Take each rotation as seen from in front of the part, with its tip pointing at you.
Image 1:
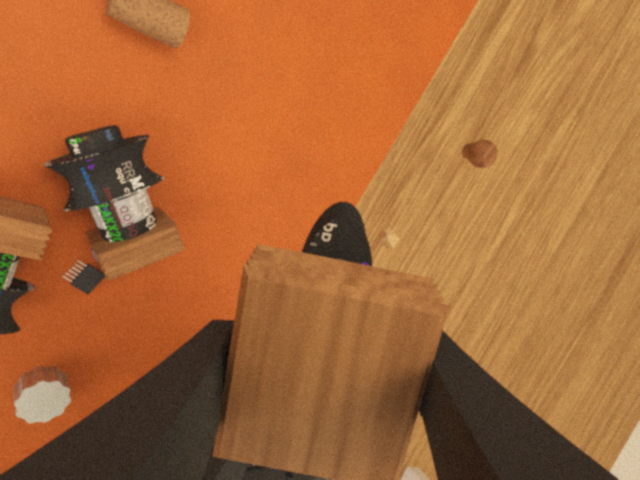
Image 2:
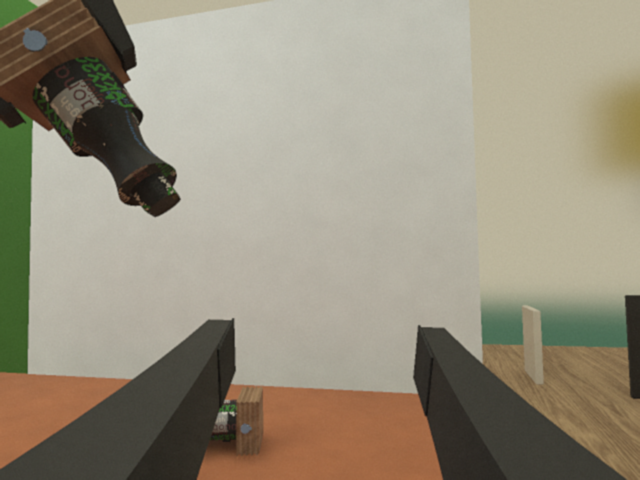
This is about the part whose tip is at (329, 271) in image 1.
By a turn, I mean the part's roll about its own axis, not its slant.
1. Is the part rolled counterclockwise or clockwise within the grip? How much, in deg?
counterclockwise, 10°
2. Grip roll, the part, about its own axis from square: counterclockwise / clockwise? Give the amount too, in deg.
counterclockwise, 10°
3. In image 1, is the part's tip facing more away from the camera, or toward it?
away
